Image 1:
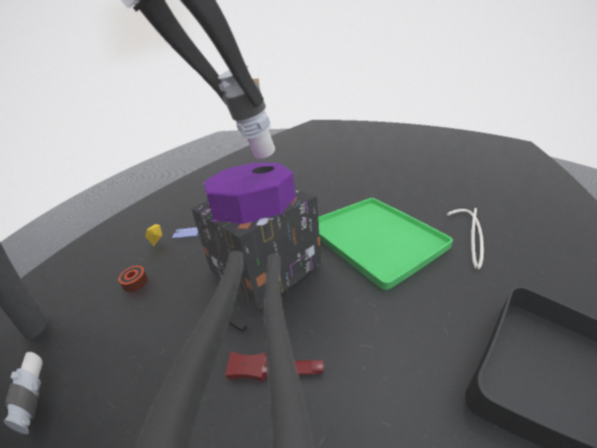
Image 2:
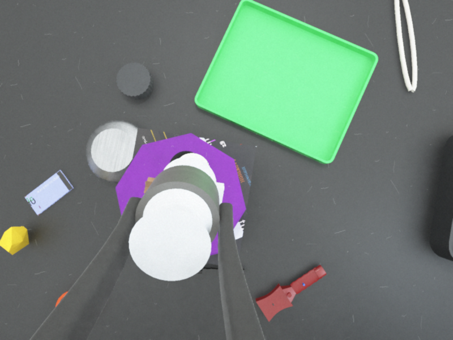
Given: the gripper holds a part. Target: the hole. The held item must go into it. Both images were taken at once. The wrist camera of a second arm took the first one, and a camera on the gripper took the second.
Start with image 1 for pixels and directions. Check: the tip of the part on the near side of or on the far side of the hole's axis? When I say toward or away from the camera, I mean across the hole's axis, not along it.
Near side
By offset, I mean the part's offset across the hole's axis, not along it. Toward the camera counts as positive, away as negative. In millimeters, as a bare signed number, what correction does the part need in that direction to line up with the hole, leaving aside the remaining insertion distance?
-7
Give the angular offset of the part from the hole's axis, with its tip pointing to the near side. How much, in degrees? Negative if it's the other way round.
-17
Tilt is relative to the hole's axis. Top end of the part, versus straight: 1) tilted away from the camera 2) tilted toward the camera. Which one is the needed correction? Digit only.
1
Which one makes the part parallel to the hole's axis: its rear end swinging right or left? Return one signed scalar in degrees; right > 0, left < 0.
+12
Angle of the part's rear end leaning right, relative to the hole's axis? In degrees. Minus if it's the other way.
-12
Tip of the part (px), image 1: [264, 152]
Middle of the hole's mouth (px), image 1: [263, 169]
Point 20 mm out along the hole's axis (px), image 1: [260, 151]
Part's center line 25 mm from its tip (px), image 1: [256, 131]
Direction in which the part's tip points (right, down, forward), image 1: [0.24, 0.64, 0.73]
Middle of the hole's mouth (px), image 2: [185, 168]
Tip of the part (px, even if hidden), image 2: [192, 169]
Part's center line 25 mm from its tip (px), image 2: [188, 183]
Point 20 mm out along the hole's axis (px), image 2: [180, 166]
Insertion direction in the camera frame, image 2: [0.03, 0.06, 1.00]
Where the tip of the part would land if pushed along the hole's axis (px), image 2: [196, 171]
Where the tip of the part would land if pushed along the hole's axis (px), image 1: [267, 171]
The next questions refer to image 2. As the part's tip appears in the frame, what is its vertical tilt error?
Tip tilted up
